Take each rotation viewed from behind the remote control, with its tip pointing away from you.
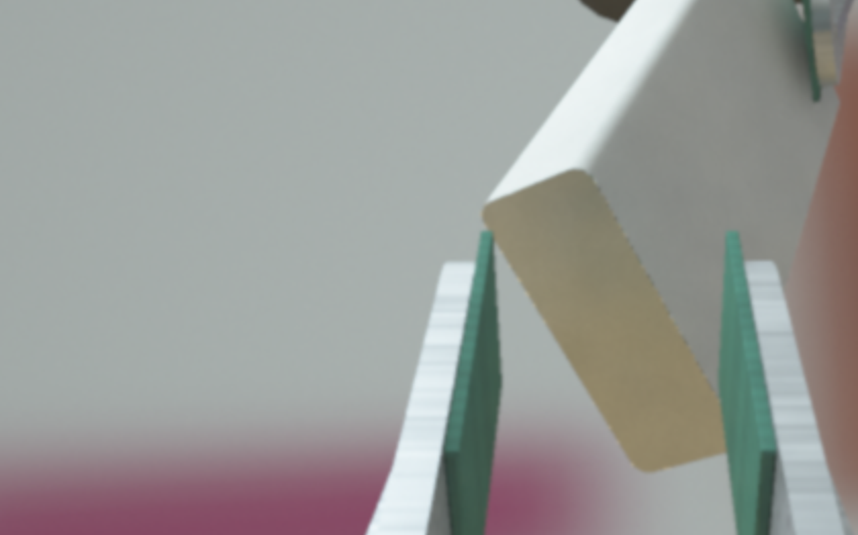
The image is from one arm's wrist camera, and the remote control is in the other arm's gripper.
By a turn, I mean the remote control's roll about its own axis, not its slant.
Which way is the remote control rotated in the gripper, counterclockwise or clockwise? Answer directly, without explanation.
Clockwise
